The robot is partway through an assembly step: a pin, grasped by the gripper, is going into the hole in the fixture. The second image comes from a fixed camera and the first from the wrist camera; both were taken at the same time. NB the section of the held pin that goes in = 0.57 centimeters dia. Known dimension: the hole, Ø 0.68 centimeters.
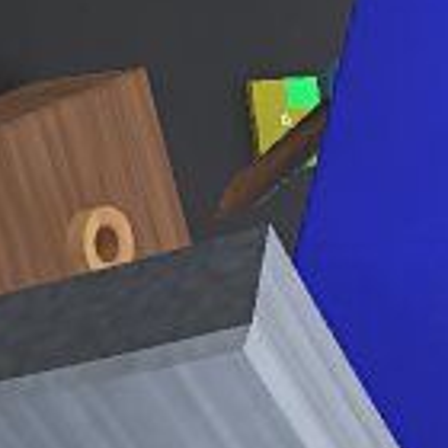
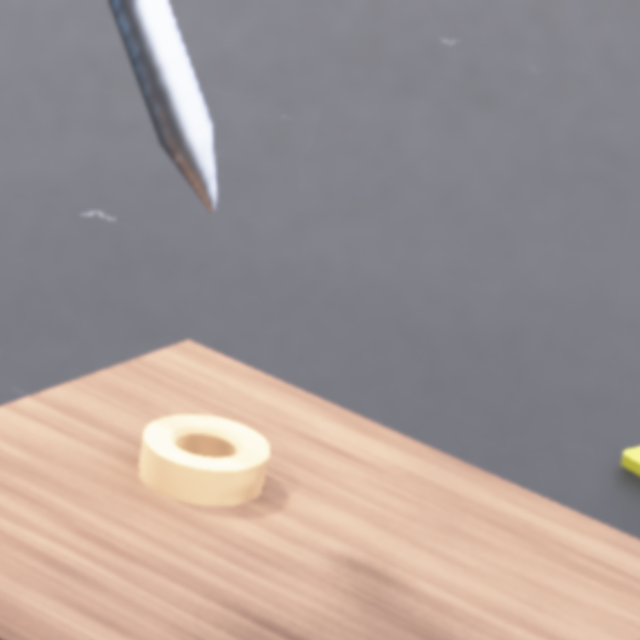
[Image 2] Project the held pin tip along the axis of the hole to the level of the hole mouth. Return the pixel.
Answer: (177, 429)
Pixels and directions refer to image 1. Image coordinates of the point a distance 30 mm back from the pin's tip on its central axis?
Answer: (314, 132)
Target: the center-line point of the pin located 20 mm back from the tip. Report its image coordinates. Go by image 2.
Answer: (148, 29)
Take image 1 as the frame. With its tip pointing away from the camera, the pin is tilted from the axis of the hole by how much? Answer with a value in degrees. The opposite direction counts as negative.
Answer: 20
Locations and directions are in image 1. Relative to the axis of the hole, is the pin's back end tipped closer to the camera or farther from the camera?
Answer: Closer
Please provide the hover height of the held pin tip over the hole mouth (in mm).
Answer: 25.2 mm
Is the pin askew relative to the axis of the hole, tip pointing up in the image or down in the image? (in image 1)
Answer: Down
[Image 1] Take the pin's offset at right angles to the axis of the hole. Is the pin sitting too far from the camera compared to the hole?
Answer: No
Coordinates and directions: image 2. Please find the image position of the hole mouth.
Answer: (206, 442)
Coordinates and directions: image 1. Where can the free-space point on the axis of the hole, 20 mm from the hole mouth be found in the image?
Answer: (198, 240)
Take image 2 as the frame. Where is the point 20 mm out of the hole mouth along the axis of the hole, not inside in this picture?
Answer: (236, 269)
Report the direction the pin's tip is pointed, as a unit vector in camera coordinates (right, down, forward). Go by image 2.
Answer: [0.38, 0.89, 0.25]
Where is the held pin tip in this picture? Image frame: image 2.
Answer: (213, 210)
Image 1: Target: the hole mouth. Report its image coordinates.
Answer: (109, 244)
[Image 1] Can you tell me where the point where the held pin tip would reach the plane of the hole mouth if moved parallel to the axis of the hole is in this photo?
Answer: (102, 223)
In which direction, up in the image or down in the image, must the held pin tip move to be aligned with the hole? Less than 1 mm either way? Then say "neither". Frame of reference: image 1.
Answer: Down
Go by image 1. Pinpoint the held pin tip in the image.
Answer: (216, 217)
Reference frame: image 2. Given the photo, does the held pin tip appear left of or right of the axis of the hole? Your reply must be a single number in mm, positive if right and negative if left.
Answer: -3.3
